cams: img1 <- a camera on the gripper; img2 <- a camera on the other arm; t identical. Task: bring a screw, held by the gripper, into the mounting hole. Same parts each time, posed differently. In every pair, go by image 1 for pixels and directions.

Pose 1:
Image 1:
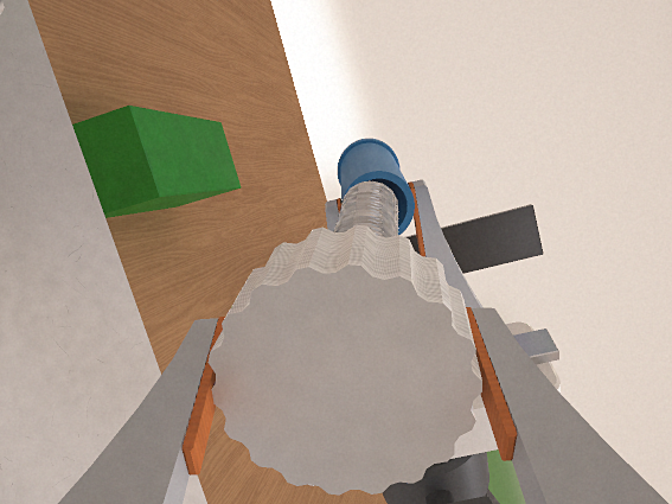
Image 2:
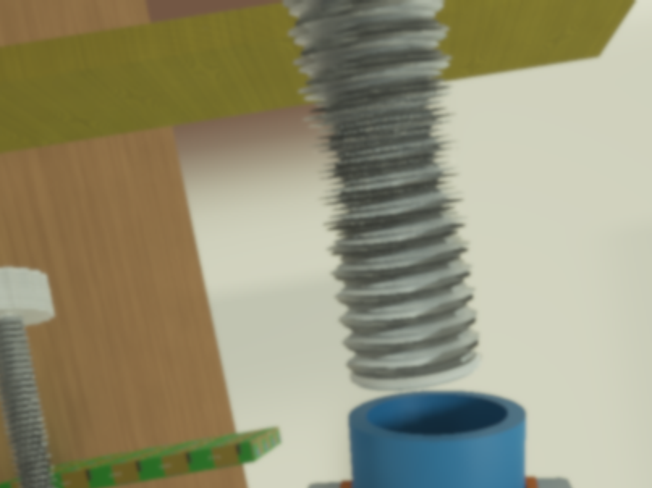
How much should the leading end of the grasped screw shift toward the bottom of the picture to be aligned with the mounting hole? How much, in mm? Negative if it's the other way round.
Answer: +1.2
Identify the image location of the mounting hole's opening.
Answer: (378, 207)
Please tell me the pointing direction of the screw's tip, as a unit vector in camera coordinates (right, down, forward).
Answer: [0.06, -0.44, 0.89]

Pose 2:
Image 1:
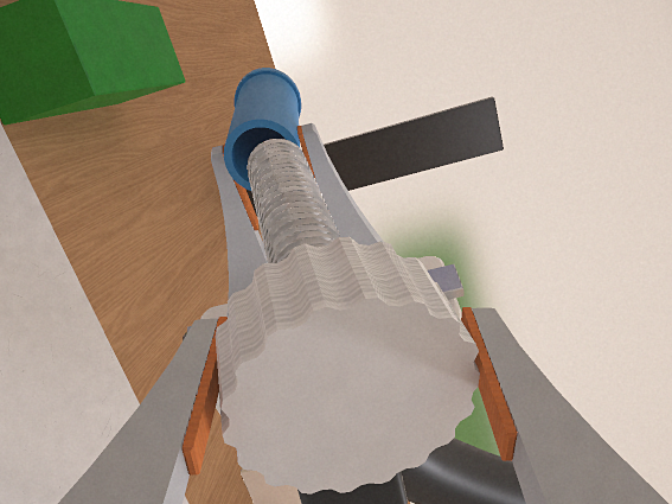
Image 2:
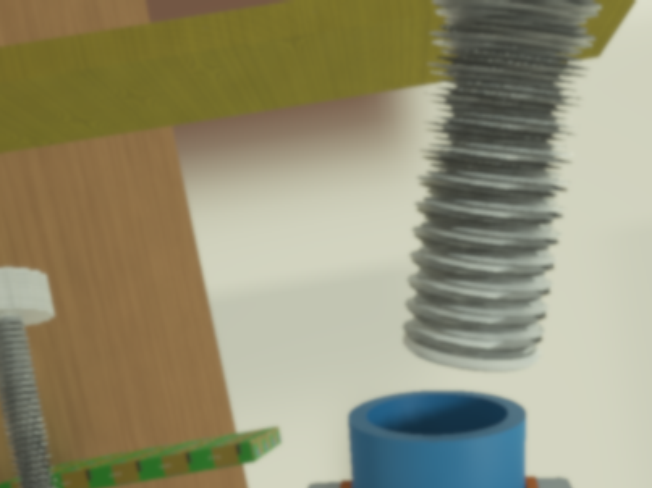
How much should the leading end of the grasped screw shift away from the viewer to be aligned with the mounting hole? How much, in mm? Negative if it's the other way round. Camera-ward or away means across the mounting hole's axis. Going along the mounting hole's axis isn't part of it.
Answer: +0.8
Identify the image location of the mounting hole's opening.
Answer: (262, 157)
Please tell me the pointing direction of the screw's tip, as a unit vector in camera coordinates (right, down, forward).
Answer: [-0.24, -0.58, 0.78]
